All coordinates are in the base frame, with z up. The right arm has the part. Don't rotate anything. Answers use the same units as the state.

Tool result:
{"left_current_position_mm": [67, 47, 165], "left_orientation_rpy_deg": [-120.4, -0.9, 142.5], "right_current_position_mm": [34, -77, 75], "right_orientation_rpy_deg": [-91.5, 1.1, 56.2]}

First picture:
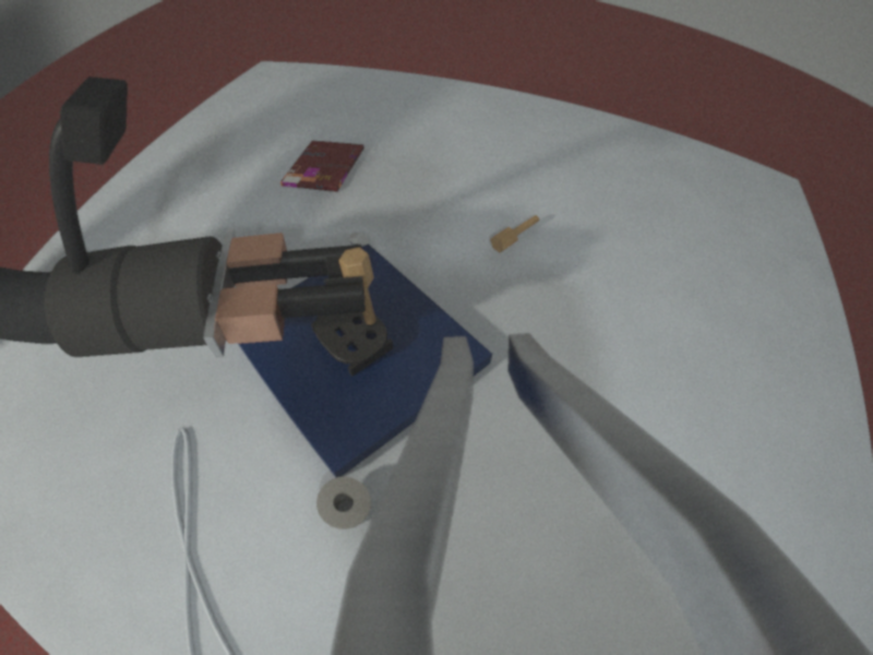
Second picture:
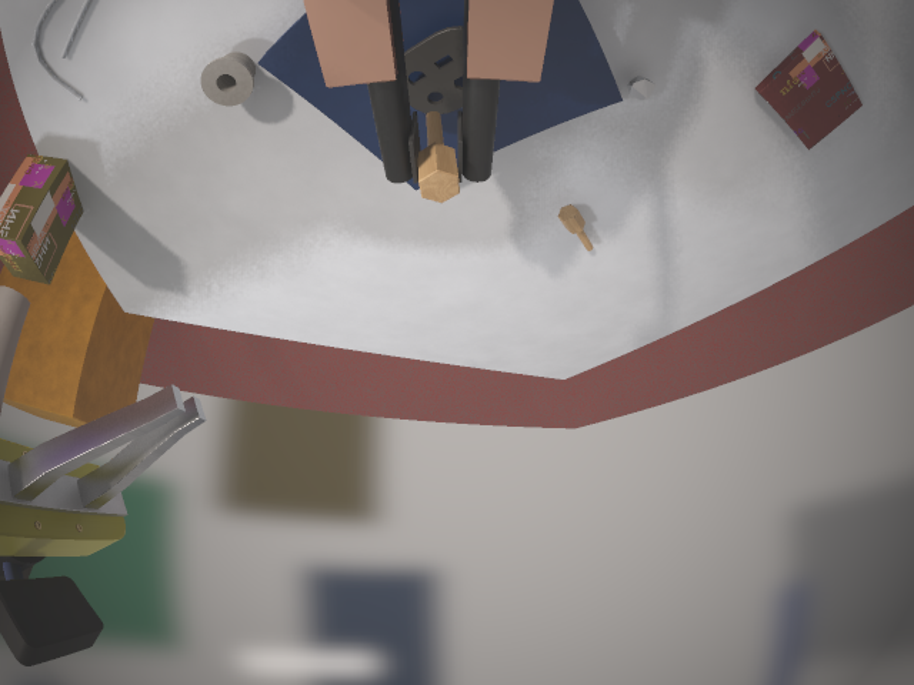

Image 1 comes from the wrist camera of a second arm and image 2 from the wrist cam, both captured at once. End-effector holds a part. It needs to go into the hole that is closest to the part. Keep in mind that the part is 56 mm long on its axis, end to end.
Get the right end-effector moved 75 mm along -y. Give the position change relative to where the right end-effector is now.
[0, -75, 0]

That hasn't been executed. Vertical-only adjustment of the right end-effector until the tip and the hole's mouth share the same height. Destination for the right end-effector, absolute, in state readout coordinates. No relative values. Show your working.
Now at [34, -77, 75]
Move by [0, 0, -16]
x: 34 + 0 = 34
y: -77 + 0 = -77
z: 75 - 16 = 59
So: [34, -77, 59]
